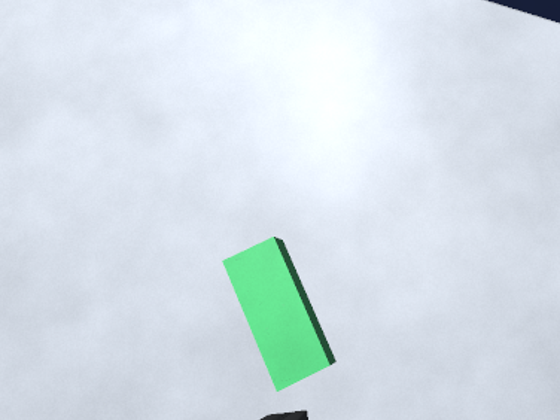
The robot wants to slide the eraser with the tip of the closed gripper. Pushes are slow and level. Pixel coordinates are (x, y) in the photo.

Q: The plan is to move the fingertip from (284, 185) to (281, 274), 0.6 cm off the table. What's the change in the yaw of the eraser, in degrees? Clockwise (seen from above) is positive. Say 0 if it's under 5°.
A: 0
